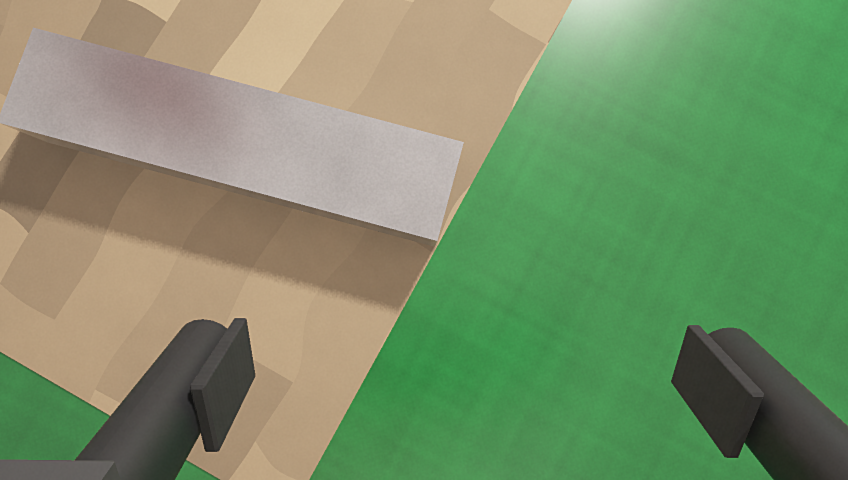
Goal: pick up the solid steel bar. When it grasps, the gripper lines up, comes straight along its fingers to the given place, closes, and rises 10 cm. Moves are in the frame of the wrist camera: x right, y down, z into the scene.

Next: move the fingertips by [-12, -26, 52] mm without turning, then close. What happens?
It slips out of the fingers as they lift.
